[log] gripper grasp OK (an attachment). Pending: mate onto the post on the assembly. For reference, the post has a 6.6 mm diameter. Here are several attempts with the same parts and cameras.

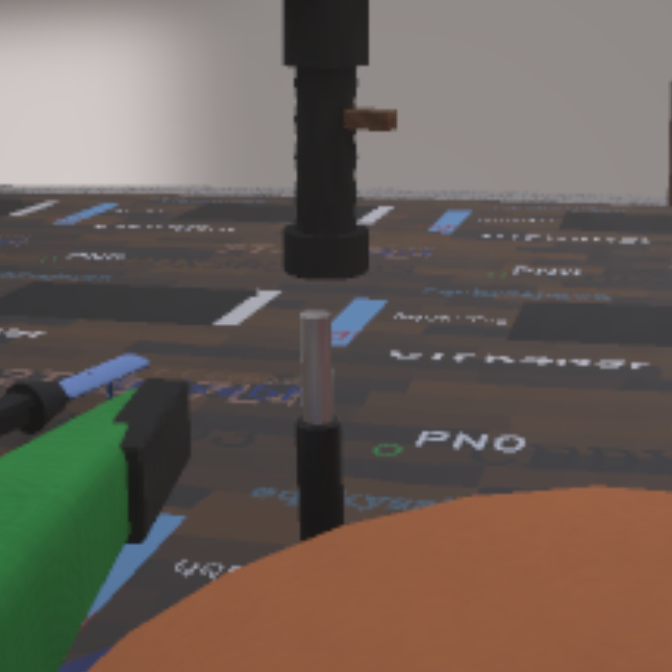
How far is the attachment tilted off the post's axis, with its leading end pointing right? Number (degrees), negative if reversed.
-1
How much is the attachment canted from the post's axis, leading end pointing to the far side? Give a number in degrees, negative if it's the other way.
2
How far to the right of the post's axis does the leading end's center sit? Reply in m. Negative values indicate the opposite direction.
0.003
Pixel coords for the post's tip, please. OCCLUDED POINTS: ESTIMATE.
(314, 314)
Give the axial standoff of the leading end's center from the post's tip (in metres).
0.009 m

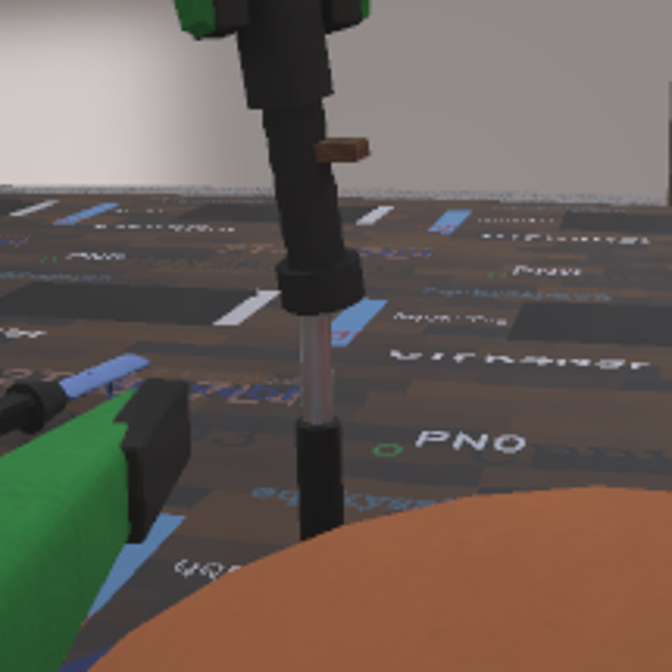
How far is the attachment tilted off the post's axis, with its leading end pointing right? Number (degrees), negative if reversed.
8
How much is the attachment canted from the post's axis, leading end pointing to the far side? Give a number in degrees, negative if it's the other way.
5
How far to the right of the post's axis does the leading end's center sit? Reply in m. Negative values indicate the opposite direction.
0.002
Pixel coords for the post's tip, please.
(314, 314)
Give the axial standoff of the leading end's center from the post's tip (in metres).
0.003 m

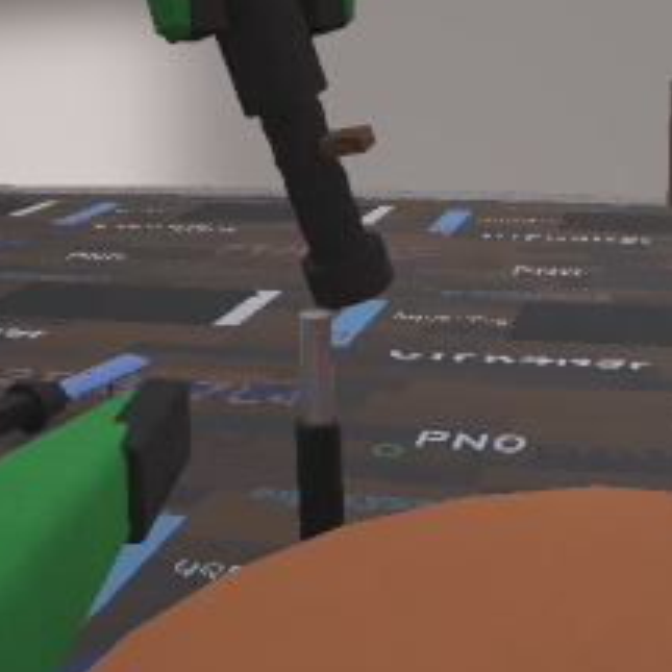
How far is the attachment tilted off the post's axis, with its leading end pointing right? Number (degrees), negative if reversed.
18
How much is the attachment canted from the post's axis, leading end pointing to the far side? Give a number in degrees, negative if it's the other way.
11
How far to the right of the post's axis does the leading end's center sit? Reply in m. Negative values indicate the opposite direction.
0.008
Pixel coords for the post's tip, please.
(314, 314)
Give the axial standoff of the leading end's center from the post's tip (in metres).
0.005 m

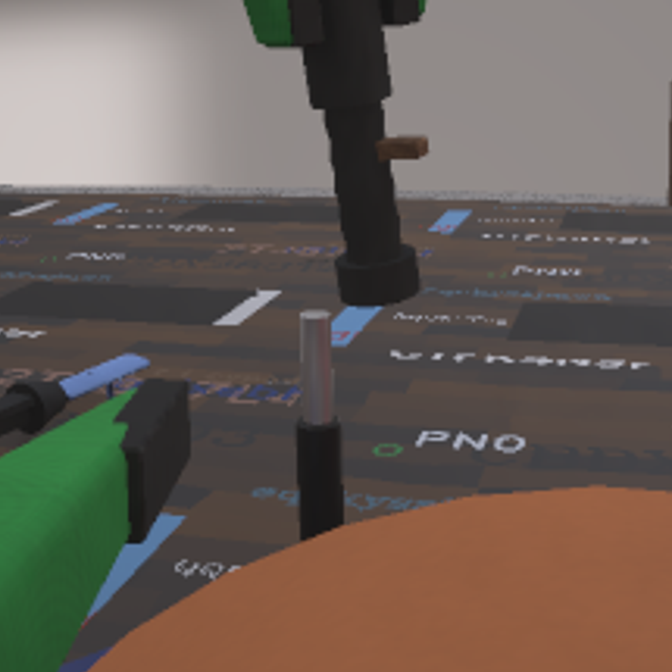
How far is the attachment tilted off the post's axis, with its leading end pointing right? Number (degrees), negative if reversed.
7
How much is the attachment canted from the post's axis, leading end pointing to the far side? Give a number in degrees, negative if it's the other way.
5
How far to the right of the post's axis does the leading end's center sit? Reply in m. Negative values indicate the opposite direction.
0.014
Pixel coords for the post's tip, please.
(314, 314)
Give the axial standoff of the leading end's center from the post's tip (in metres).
0.001 m

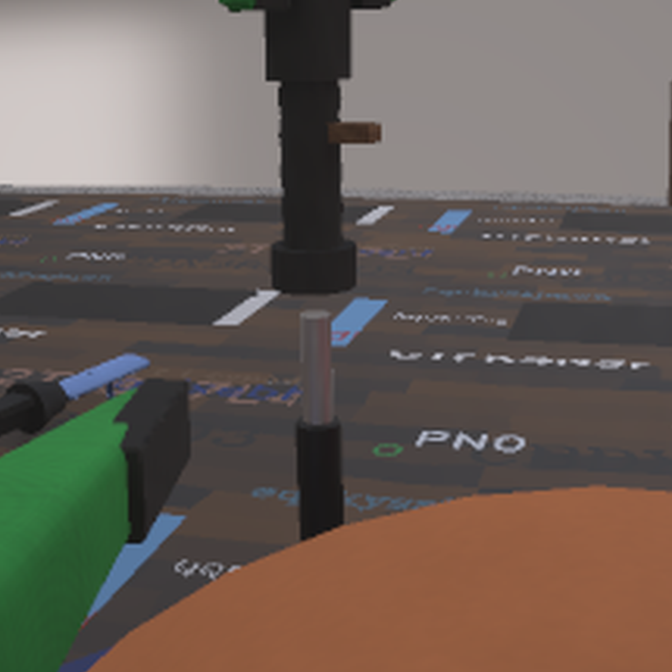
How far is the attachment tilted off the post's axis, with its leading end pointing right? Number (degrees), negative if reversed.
0
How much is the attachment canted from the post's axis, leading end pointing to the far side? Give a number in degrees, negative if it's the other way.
0
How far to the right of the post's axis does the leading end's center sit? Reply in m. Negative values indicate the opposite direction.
0.000
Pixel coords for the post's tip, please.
(314, 314)
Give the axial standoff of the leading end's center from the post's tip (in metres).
0.006 m

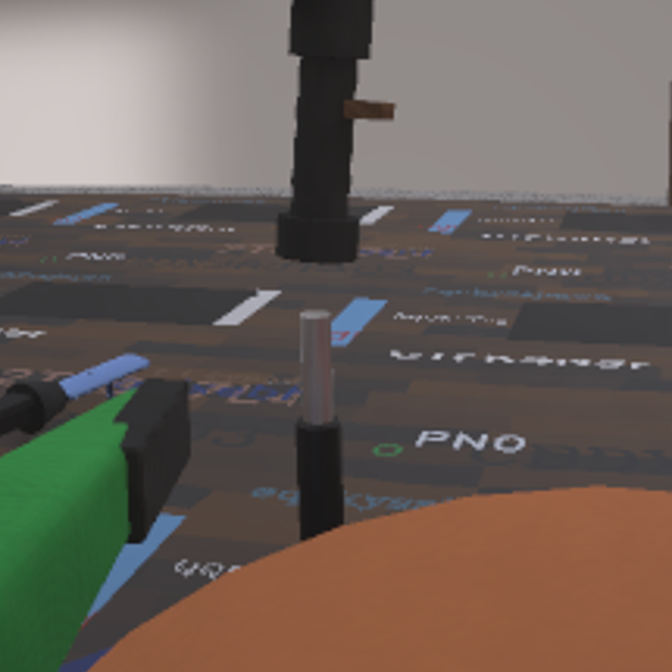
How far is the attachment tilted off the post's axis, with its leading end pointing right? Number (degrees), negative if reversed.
-5
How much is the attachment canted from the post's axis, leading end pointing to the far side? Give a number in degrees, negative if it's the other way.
-3
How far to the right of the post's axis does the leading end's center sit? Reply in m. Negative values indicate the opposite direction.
0.001
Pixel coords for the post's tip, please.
(314, 314)
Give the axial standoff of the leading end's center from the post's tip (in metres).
0.010 m

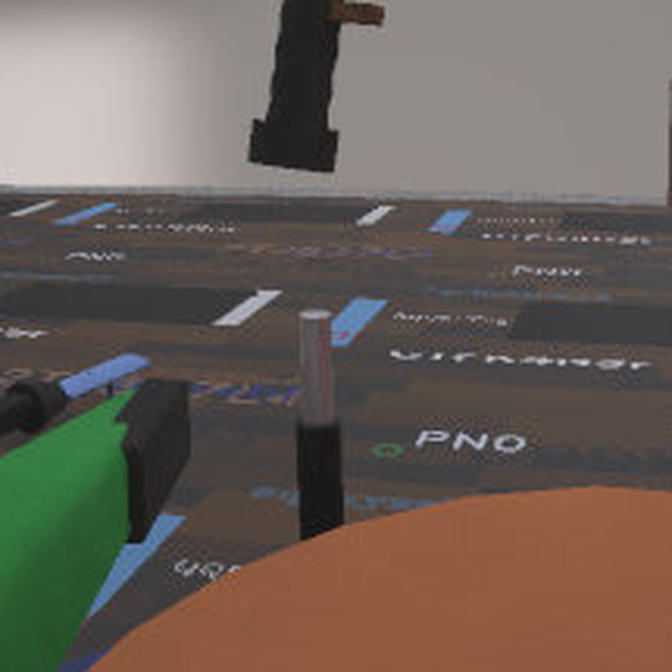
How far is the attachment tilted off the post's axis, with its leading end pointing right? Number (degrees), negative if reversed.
-9
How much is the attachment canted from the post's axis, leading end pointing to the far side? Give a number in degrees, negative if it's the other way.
-6
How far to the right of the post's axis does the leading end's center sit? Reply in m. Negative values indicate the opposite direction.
-0.004
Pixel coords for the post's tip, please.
(314, 314)
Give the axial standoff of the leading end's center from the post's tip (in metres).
0.032 m

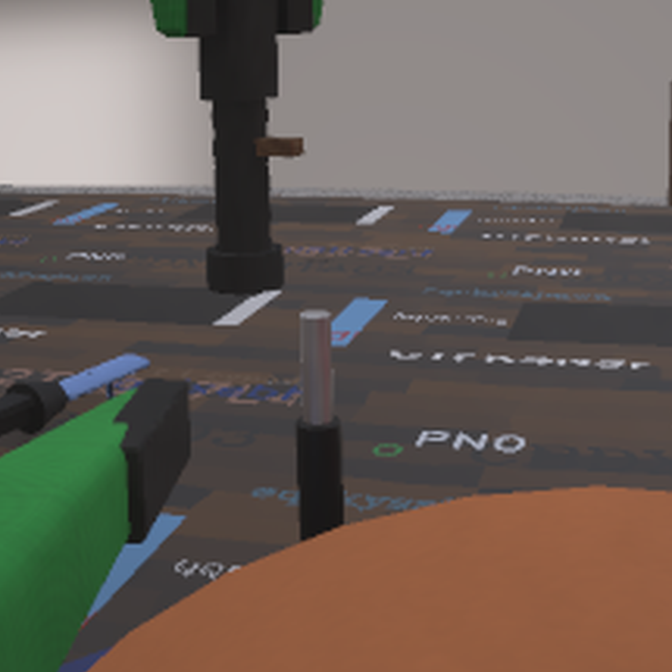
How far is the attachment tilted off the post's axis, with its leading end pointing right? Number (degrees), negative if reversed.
0
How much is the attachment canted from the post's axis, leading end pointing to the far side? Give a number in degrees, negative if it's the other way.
0
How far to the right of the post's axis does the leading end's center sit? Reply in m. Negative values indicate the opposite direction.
-0.015
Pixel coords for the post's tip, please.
(314, 314)
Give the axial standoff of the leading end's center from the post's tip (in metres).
0.001 m
